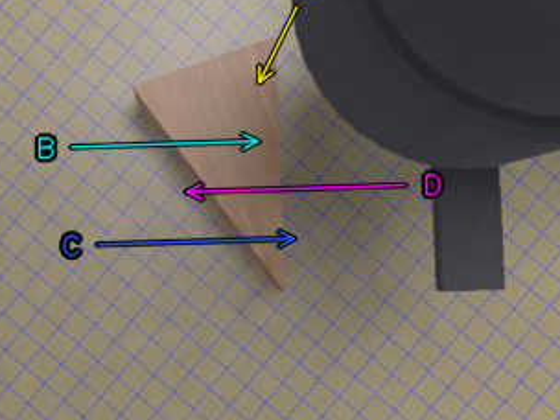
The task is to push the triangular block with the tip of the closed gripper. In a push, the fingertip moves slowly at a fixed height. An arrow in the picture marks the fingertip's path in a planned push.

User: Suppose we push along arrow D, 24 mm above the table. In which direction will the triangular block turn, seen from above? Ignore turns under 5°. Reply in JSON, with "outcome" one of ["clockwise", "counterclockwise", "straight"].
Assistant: {"outcome": "clockwise"}
